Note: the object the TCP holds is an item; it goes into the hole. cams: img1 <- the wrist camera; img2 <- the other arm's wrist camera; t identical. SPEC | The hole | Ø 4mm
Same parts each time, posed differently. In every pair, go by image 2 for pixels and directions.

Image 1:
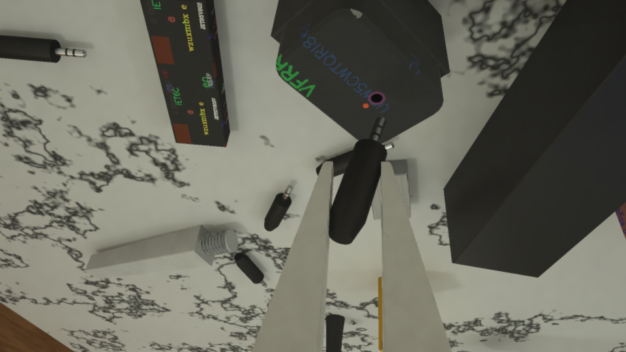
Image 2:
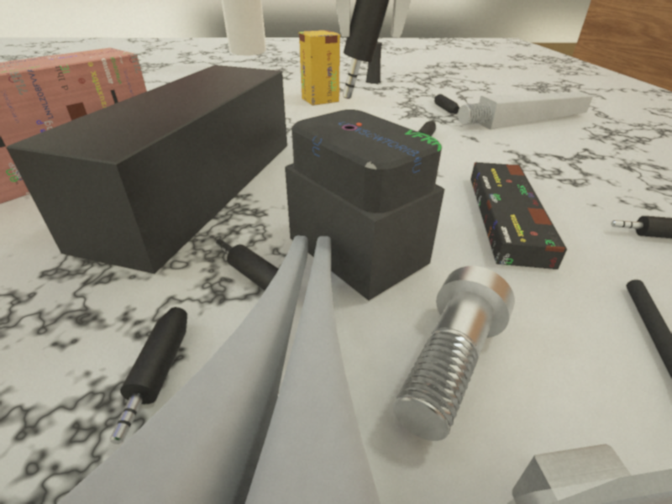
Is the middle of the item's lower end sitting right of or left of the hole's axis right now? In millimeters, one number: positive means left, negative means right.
1.4
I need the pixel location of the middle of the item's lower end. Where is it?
(346, 97)

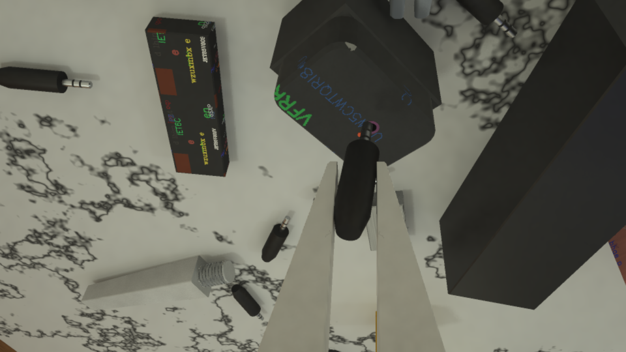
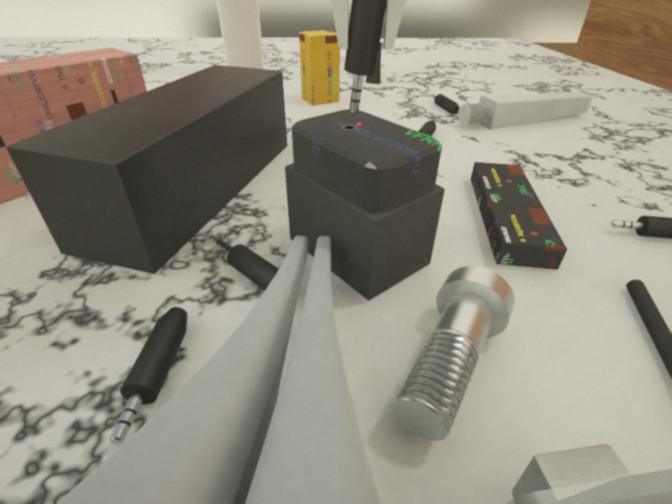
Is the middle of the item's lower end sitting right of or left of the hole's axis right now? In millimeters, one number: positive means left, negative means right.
-1.3
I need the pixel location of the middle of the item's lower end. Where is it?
(353, 112)

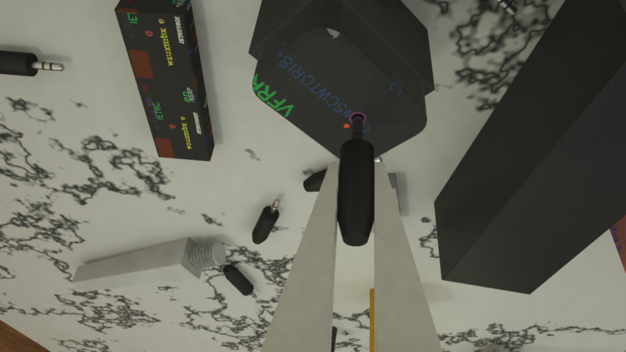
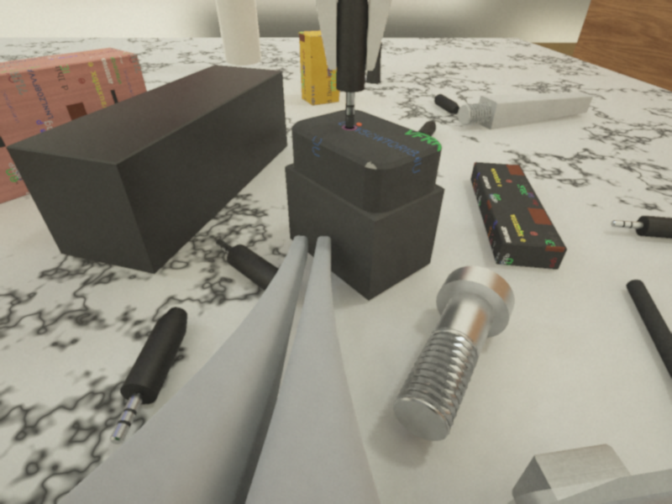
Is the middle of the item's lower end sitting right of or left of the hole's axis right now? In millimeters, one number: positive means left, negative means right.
0.0
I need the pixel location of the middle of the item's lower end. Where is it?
(349, 127)

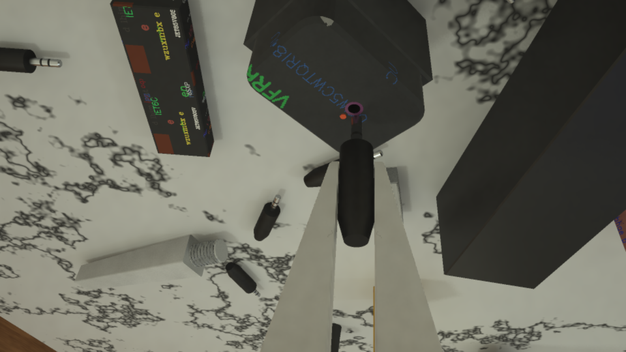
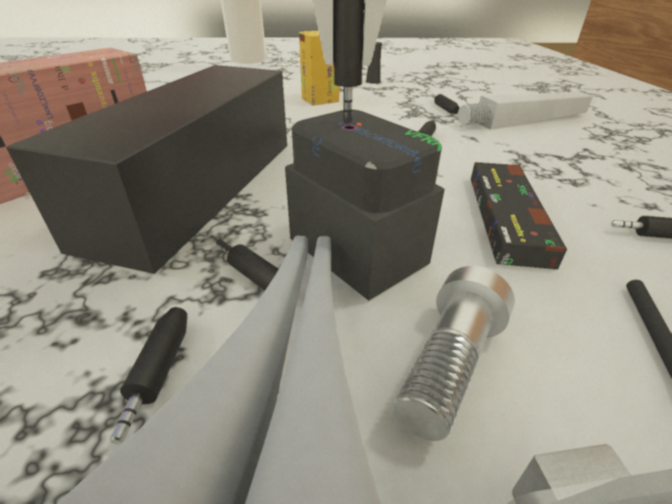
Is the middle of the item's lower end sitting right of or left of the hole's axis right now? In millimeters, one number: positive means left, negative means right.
0.8
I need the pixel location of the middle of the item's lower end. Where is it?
(347, 122)
